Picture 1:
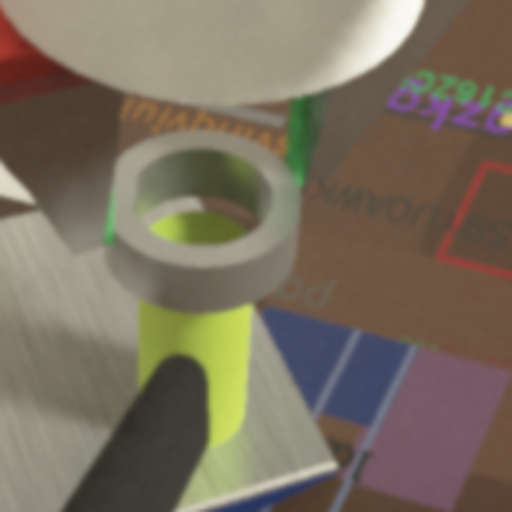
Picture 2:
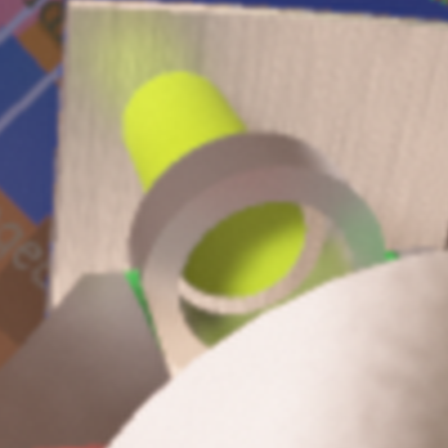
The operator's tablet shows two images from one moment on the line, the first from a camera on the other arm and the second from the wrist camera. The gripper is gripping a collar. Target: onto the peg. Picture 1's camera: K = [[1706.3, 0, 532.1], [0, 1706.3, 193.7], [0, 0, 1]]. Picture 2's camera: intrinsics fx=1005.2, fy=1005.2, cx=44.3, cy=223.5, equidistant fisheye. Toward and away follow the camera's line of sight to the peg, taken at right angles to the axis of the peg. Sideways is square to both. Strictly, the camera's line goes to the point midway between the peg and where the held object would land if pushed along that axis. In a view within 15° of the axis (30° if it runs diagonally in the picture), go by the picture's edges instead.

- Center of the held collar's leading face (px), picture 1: (200, 243)
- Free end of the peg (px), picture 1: (197, 251)
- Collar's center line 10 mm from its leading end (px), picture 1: (201, 207)
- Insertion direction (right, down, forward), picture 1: [-0.16, 0.71, 0.68]
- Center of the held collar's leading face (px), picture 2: (244, 241)
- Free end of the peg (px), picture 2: (239, 238)
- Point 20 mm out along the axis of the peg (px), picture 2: (274, 304)
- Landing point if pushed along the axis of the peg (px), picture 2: (239, 231)
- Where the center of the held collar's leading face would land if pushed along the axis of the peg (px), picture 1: (199, 255)
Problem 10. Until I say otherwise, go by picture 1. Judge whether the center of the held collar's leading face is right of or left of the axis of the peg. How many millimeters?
Right, 0.6 mm
